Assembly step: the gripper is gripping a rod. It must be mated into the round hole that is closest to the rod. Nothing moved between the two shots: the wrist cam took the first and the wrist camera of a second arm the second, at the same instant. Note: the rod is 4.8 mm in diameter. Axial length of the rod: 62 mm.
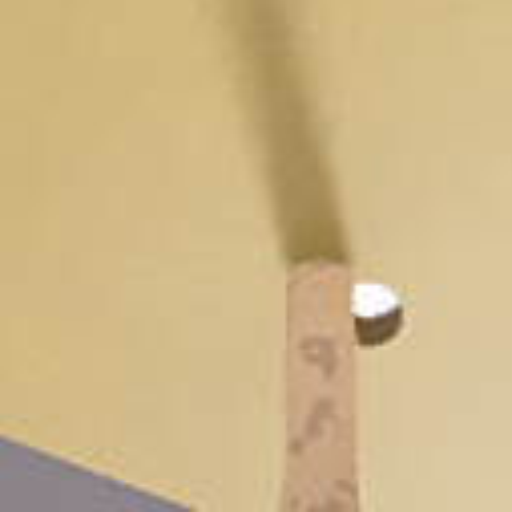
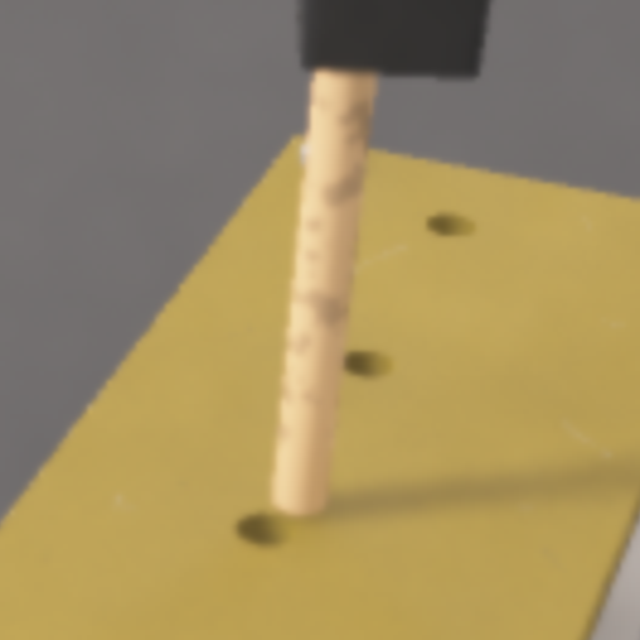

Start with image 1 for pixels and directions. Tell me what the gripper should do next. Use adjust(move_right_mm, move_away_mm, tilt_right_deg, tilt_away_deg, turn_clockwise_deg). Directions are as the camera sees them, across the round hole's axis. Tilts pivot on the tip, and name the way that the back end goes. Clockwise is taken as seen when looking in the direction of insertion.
adjust(3.3, 3.2, -2, 0, 0)
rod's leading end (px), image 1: (320, 287)
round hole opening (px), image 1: (366, 316)
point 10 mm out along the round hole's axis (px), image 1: (363, 422)
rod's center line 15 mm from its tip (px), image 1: (320, 453)
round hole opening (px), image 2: (265, 529)
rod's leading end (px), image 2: (299, 499)
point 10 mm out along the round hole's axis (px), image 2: (275, 428)
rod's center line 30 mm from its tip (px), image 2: (334, 182)
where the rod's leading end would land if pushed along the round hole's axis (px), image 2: (298, 510)
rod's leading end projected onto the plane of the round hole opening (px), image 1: (321, 276)
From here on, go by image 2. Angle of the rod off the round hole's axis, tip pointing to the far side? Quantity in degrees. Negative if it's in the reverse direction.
2
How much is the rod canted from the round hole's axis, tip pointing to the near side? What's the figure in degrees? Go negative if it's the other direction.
-2
